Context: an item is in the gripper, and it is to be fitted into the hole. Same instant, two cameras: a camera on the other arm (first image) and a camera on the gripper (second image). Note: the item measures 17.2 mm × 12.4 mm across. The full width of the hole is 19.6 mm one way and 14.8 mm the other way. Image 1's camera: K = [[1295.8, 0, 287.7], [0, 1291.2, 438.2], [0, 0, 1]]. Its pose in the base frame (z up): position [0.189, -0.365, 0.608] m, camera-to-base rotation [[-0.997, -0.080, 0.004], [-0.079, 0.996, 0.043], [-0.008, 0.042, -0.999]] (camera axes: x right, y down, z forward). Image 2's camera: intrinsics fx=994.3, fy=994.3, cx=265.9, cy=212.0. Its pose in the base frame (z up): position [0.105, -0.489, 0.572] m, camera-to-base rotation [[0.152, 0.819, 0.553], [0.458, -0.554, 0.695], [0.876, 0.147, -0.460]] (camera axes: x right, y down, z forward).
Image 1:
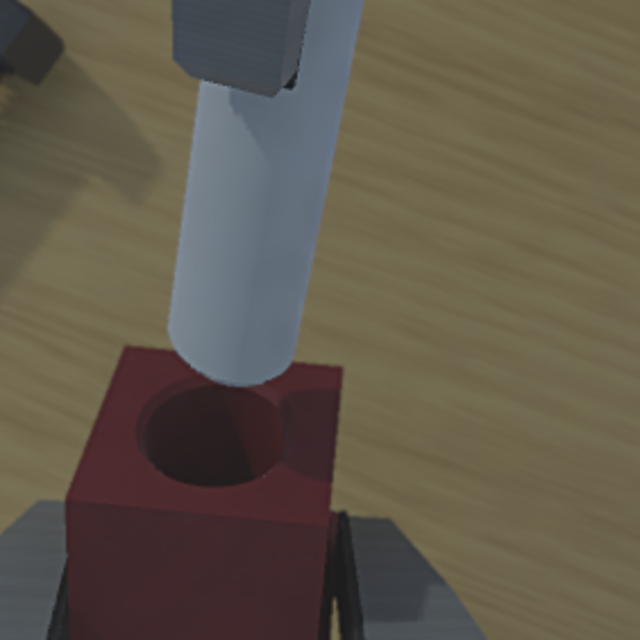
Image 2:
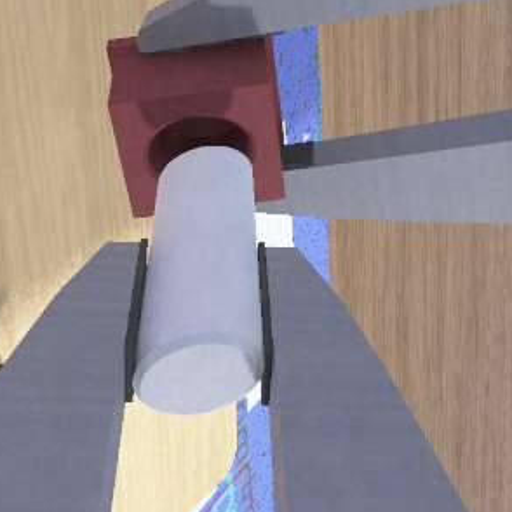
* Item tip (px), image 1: [230, 345]
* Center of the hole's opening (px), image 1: [216, 426]
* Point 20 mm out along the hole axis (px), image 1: [223, 250]
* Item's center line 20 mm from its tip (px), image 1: [261, 153]
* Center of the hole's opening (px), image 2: [199, 153]
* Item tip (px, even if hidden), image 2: [205, 176]
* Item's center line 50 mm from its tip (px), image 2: [199, 339]
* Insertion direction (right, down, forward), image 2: [-0.06, -0.55, 0.83]
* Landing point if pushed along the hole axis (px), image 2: [204, 147]
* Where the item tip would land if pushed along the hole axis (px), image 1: [226, 433]
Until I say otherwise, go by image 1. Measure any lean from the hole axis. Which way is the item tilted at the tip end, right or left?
Left
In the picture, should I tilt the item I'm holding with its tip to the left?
No
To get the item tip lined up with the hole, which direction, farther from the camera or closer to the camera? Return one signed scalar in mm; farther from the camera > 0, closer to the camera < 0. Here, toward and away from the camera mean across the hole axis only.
1.2
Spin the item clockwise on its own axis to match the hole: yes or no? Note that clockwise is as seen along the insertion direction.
Yes
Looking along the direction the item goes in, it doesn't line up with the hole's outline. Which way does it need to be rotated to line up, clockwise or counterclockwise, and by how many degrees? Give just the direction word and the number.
clockwise 12
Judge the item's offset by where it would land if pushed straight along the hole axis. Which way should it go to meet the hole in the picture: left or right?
Left
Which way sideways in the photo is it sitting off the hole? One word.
right
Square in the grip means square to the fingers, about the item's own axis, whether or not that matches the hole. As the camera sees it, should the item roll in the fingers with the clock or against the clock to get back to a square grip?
with the clock
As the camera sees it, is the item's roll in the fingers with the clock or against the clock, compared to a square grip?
against the clock
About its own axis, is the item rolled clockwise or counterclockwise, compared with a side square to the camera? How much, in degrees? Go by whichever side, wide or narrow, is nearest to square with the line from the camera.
Counterclockwise, 10°
